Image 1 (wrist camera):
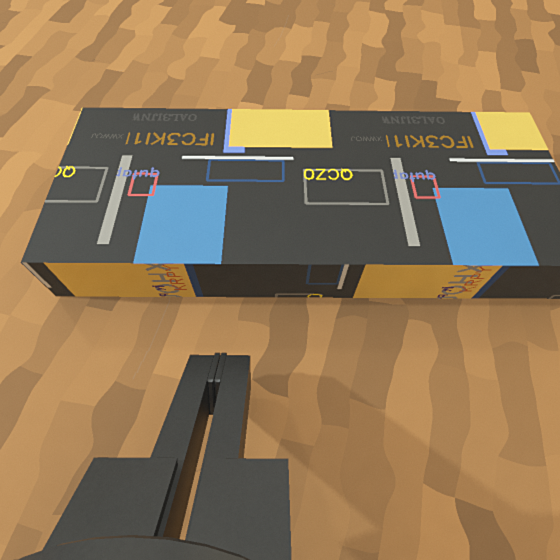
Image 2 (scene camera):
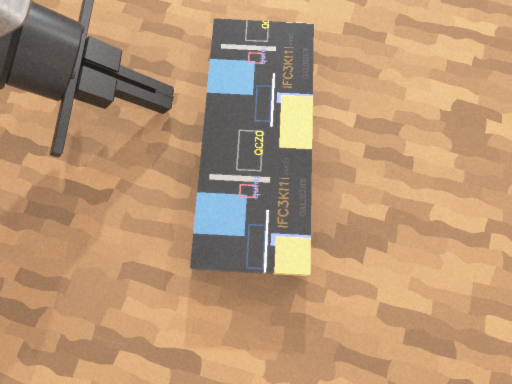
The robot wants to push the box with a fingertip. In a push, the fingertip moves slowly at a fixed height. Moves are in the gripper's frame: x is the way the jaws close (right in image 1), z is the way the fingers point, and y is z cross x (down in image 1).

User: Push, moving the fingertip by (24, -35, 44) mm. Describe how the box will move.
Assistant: It slides along with almost no turn.
